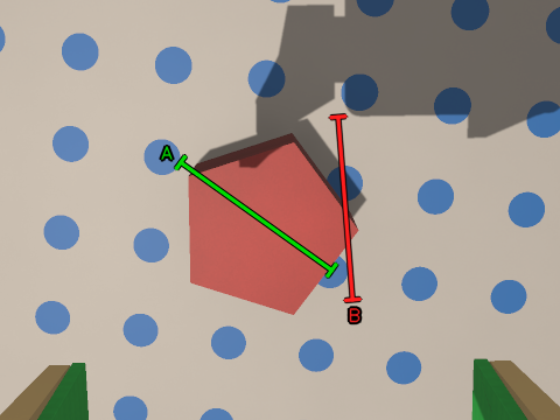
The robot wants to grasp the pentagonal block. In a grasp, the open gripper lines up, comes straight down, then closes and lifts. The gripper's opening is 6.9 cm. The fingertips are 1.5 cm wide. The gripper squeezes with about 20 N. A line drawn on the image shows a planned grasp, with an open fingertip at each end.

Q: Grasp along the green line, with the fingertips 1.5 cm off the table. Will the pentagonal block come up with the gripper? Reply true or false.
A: true
